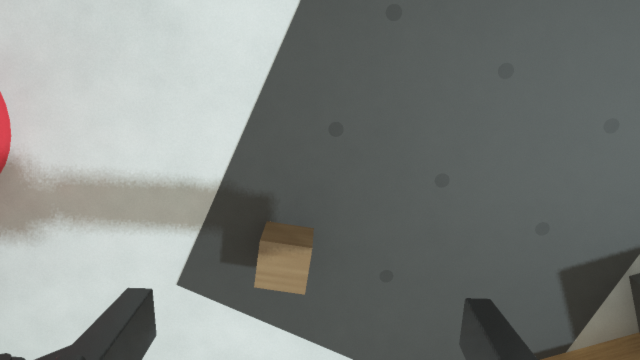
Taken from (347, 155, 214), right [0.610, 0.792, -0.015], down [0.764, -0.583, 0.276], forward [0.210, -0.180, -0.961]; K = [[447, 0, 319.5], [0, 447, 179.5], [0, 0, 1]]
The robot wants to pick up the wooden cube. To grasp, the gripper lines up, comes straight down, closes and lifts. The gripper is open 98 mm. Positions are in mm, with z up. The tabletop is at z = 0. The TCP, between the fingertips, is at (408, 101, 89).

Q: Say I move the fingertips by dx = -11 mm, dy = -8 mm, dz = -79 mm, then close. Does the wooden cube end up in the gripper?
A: No

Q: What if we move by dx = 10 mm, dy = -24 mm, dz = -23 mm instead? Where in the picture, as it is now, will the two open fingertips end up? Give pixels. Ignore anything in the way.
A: (148, 330) and (404, 338)

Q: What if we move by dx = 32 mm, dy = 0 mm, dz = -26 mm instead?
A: (235, 332) and (486, 339)

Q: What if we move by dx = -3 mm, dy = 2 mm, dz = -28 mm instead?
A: (181, 262) and (441, 270)

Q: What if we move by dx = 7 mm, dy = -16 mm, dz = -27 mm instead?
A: (162, 307) and (415, 315)
